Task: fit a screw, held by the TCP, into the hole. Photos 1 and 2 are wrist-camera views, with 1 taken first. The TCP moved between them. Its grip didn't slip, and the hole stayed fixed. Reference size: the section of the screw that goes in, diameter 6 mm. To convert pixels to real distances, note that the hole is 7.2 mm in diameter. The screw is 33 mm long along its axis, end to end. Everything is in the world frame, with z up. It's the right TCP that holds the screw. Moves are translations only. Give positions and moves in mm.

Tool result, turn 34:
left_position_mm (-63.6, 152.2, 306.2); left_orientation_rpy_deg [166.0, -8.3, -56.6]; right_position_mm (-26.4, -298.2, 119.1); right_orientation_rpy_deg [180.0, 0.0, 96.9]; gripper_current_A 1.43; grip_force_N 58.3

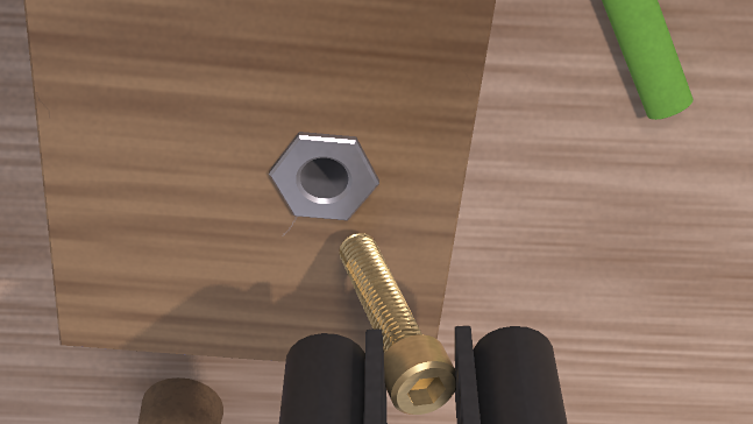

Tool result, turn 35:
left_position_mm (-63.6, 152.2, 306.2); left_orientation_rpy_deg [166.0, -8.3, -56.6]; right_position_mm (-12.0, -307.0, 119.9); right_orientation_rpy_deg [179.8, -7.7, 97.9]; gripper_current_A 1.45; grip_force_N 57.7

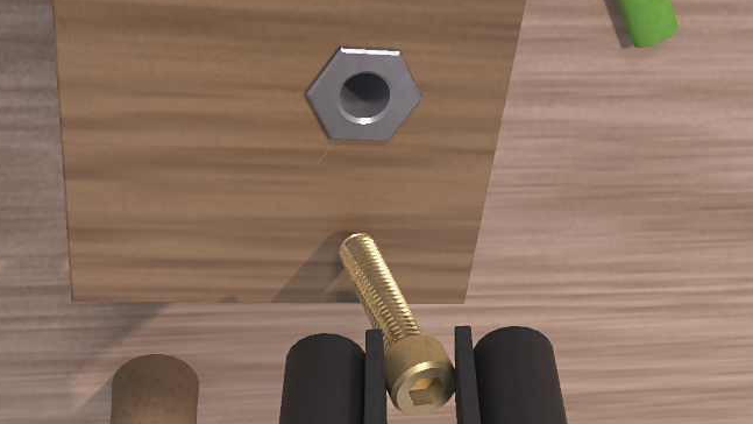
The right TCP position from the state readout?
(-12.0, -307.0, 119.9)
